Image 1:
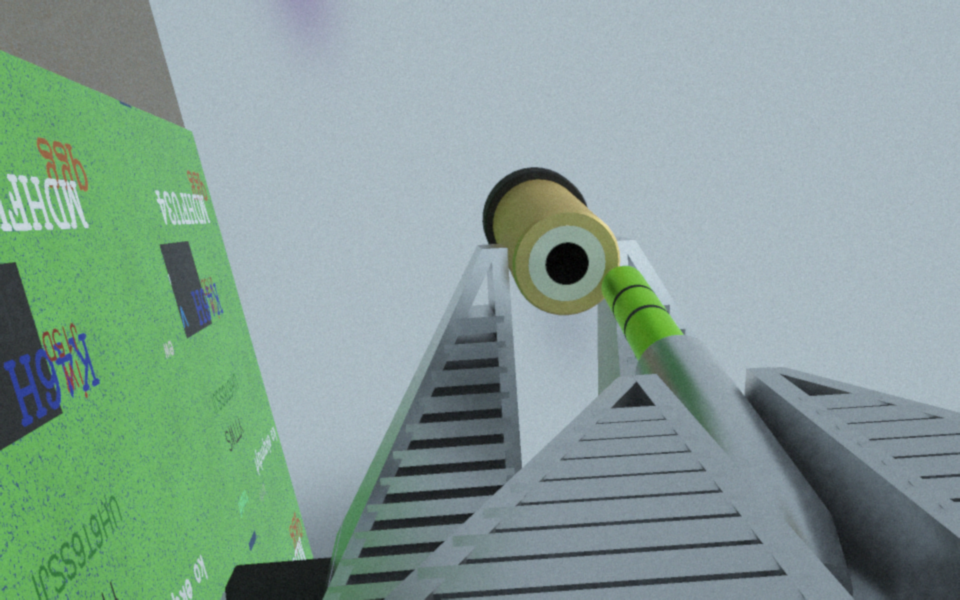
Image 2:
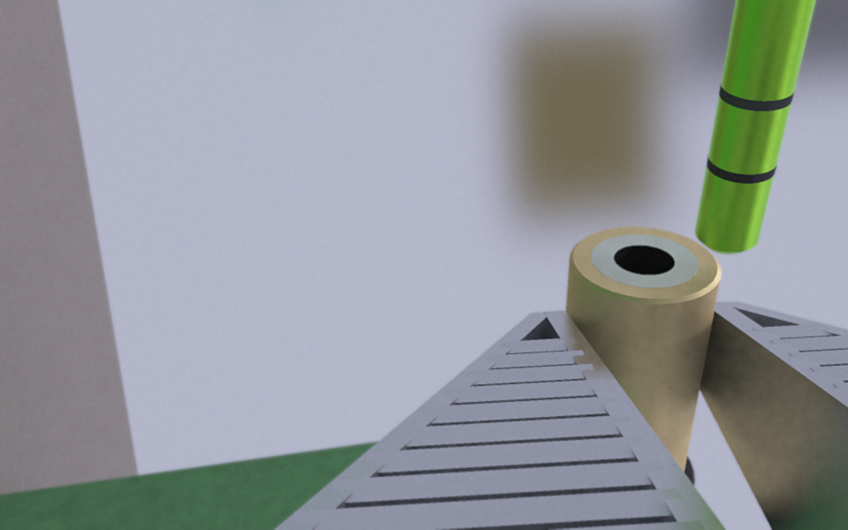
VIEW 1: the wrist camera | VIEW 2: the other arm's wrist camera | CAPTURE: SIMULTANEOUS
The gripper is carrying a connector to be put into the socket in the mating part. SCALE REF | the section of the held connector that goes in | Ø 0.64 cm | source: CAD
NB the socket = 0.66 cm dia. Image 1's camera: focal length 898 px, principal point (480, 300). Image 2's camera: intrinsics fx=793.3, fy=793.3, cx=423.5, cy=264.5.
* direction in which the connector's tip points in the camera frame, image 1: [-0.06, -0.36, 0.93]
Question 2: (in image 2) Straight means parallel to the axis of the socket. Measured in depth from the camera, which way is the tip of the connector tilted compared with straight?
Away from the camera
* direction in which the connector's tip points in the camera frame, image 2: [0.05, 0.80, 0.59]
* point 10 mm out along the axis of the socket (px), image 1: (579, 280)
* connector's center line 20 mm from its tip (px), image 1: (654, 338)
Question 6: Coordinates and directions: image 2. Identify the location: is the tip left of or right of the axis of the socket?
right
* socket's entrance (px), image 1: (567, 263)
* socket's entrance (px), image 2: (644, 260)
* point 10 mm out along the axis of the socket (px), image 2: (654, 177)
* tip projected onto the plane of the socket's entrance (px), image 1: (616, 278)
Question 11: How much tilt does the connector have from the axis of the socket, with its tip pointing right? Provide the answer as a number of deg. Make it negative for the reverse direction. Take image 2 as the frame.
-1
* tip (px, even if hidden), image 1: (621, 284)
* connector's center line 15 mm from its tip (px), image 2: (752, 111)
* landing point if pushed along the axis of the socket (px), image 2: (719, 269)
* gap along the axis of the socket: 3 mm
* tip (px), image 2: (724, 242)
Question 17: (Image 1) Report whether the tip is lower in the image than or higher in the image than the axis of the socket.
lower
